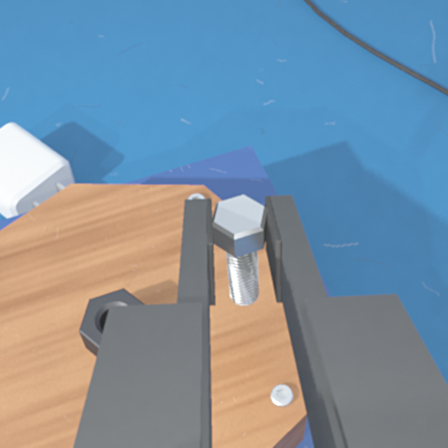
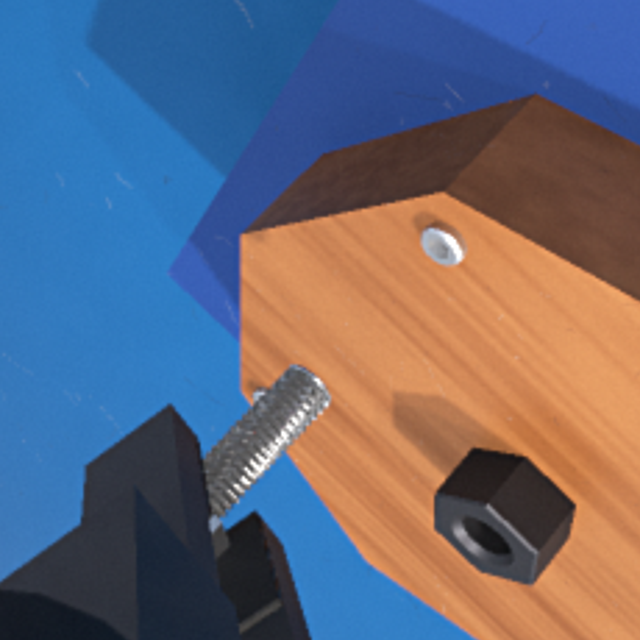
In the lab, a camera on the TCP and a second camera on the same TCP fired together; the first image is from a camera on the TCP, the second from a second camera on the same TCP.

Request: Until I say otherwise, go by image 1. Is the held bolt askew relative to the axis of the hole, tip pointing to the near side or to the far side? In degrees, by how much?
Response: Near side, 5°

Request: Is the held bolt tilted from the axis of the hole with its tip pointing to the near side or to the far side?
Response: Near side

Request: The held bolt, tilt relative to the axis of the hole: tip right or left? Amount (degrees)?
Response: Right, 1°

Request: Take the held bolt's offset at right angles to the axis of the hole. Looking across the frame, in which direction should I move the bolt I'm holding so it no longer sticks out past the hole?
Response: To the left.

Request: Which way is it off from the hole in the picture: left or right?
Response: Right

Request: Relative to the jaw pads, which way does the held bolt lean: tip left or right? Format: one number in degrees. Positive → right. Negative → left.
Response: 2
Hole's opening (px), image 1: (114, 318)
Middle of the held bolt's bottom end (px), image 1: (244, 294)
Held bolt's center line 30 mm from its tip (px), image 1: (239, 220)
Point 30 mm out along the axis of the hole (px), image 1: (94, 258)
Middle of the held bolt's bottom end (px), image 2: (310, 383)
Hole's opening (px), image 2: (482, 540)
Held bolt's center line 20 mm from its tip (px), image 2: (216, 484)
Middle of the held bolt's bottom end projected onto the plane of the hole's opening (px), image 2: (333, 359)
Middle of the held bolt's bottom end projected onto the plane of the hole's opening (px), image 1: (244, 304)

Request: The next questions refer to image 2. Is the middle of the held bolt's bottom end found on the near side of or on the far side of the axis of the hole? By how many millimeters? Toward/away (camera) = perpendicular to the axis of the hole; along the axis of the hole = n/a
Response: Near side, 14.1 mm

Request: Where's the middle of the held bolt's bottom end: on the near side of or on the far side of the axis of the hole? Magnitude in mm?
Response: Near side, 14.1 mm

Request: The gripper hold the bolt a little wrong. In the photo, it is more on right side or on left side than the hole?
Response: Left side
